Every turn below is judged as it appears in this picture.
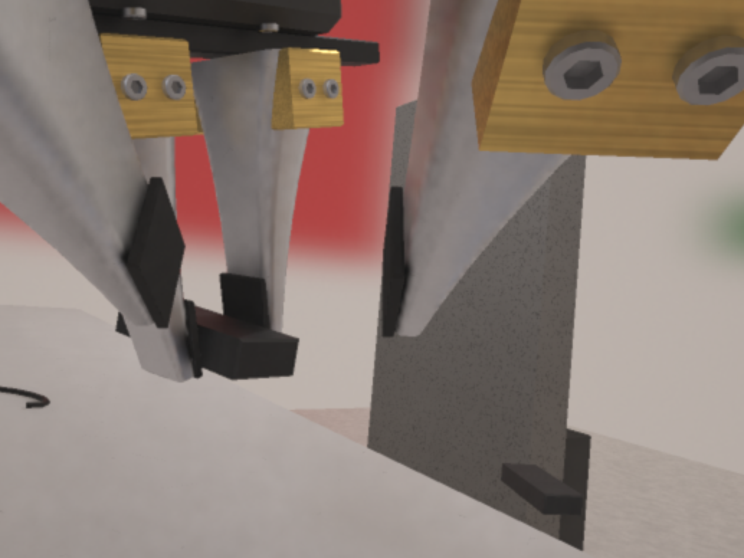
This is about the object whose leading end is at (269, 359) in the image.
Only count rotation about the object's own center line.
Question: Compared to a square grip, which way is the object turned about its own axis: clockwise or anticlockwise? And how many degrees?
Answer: 16.9° clockwise
